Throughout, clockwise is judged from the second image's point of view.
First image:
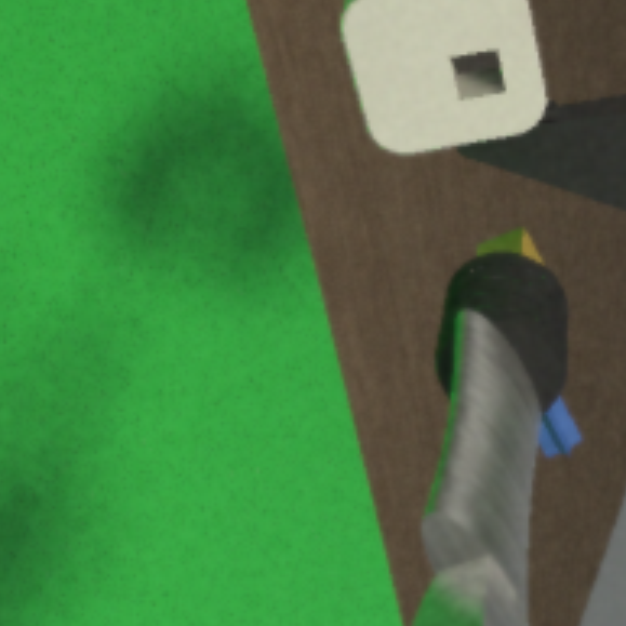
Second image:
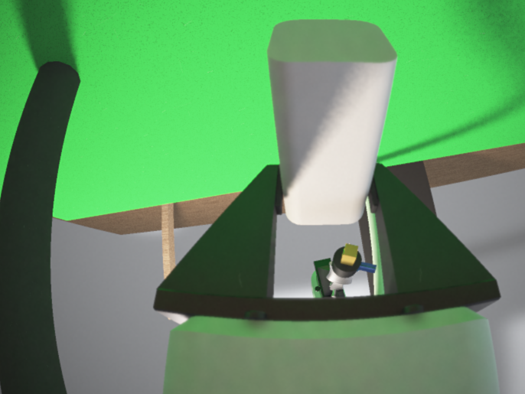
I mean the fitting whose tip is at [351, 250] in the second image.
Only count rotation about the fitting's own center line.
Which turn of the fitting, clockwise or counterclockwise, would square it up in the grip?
counterclockwise
